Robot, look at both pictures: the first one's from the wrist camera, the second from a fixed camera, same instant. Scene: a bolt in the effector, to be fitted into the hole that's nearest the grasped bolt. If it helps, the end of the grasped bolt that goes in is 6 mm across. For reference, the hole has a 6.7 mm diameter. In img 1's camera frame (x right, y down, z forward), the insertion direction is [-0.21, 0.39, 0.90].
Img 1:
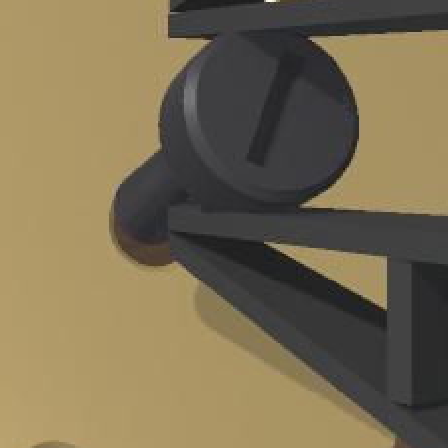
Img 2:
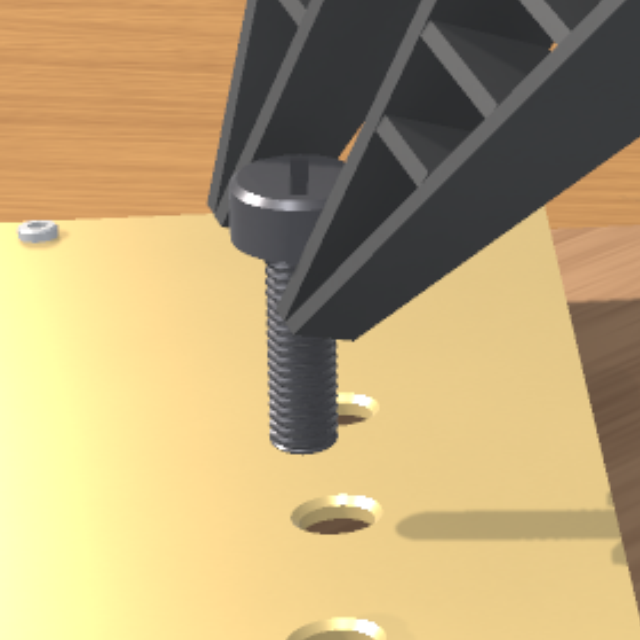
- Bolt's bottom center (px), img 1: [149, 208]
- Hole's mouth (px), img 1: [154, 225]
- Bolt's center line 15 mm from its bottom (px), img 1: [219, 153]
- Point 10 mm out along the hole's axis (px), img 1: [193, 183]
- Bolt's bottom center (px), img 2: [304, 439]
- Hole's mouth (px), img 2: [336, 514]
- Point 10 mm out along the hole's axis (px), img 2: [330, 410]
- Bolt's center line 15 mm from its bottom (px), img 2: [300, 282]
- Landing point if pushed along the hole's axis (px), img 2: [309, 529]
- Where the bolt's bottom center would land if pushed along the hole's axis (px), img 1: [118, 243]
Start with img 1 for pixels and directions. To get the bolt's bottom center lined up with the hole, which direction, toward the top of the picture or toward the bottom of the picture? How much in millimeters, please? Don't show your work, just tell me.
2 mm up
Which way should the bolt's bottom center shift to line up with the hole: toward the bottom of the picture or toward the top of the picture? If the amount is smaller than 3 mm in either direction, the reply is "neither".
neither
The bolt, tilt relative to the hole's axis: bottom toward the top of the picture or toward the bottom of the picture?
Up
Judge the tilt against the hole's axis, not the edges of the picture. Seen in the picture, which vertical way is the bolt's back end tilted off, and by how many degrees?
Down, 5.1°
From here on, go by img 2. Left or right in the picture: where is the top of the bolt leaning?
Right
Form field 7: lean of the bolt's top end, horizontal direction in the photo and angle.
Right, 2.2°
